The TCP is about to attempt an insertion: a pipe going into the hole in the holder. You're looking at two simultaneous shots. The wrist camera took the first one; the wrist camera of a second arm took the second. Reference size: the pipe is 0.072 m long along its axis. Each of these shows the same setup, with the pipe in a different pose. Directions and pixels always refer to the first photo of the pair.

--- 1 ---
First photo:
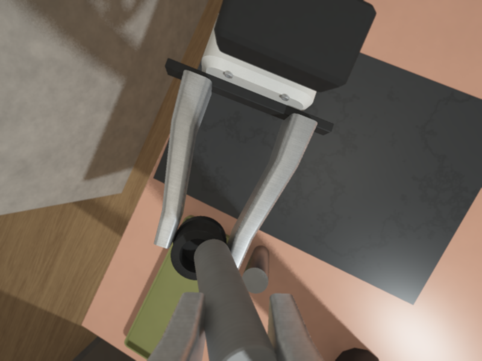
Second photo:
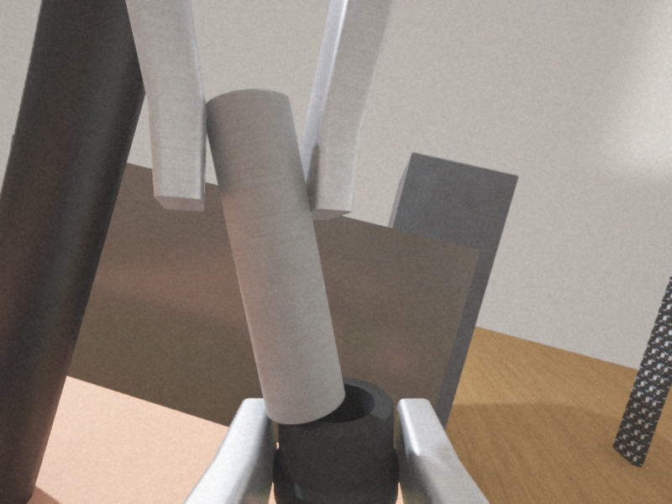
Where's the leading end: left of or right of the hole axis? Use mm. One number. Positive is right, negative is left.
7.9
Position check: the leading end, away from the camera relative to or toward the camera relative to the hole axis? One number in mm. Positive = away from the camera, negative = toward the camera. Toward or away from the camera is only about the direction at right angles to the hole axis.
-1.8
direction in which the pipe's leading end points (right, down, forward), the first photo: [-0.24, -0.19, 0.95]

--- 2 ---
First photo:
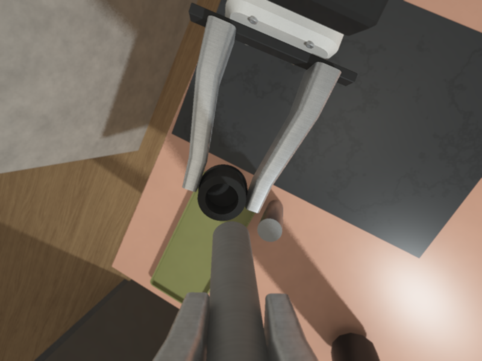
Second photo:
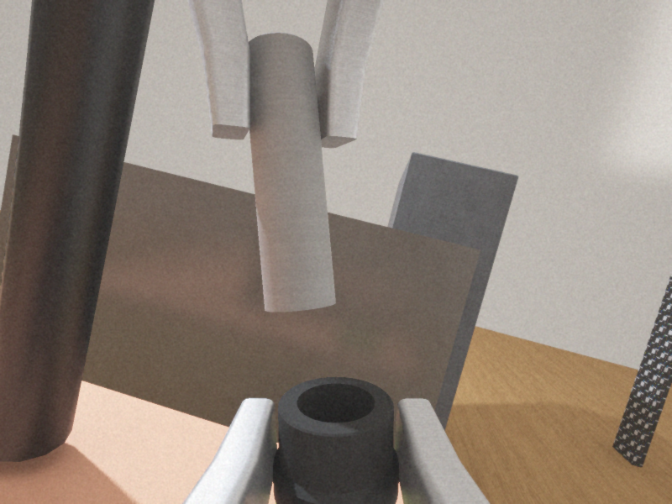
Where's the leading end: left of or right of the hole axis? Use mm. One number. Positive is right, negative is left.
6.9
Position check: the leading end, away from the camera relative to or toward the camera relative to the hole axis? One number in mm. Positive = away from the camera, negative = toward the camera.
12.0
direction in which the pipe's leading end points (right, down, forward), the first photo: [-0.07, -0.43, 0.90]

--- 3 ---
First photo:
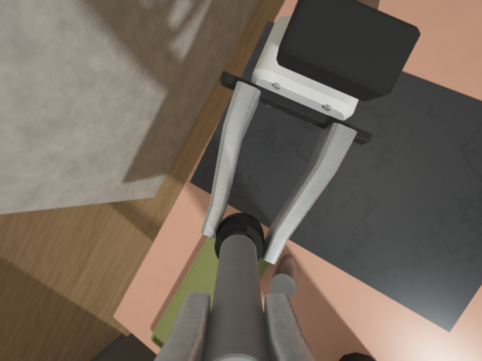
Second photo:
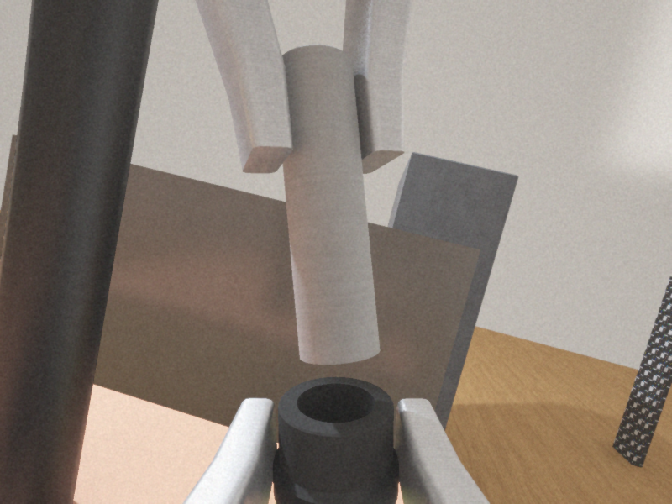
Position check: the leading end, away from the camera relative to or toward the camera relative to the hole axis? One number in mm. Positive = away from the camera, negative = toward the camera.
-3.3
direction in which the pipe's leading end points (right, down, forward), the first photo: [0.00, -0.25, 0.97]

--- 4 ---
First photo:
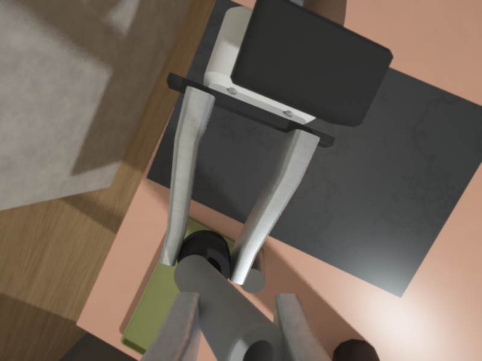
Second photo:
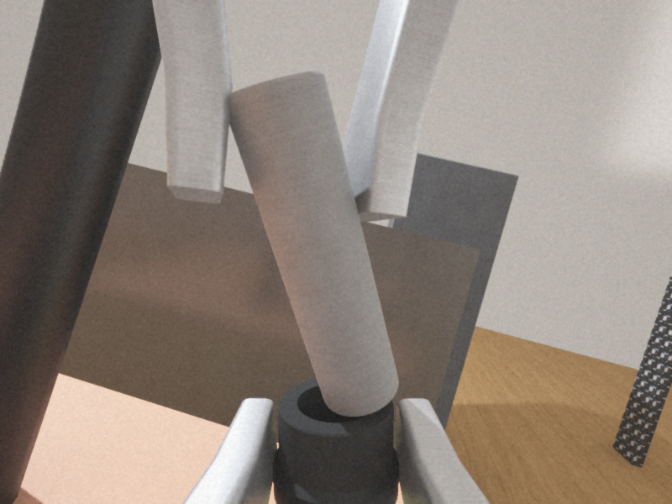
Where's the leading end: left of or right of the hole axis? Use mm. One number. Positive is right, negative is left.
-5.9
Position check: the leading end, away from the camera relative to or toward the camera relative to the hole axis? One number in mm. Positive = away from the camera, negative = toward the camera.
-2.0
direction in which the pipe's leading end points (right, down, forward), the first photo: [-0.43, -0.01, 0.90]

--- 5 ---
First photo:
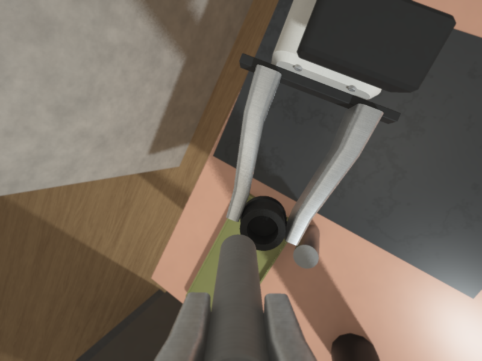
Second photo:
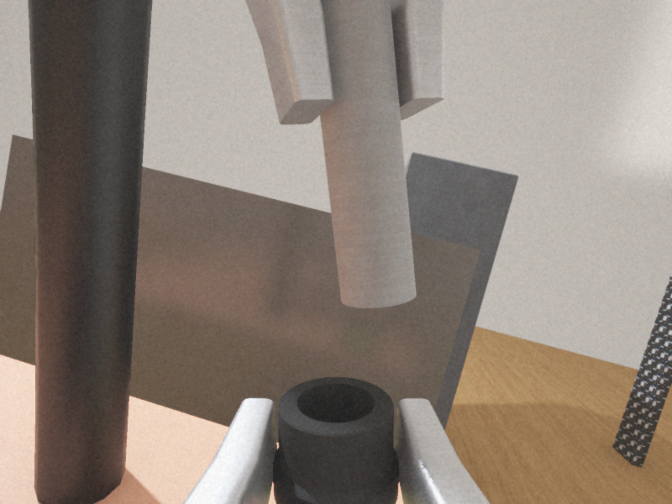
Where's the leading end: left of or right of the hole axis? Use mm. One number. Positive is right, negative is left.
-12.0
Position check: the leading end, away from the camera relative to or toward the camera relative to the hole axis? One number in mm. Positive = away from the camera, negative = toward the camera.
2.4
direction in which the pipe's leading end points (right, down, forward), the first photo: [0.00, -0.25, 0.97]
